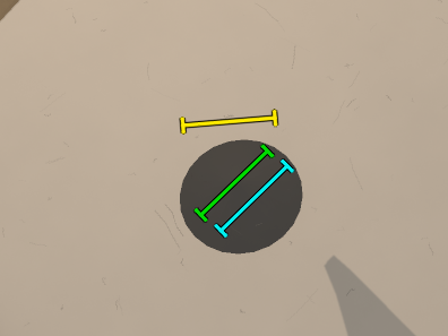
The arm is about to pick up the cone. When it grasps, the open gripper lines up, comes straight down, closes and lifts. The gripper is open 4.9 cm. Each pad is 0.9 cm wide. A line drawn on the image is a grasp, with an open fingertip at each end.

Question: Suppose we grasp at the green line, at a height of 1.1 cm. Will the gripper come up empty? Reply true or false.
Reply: true
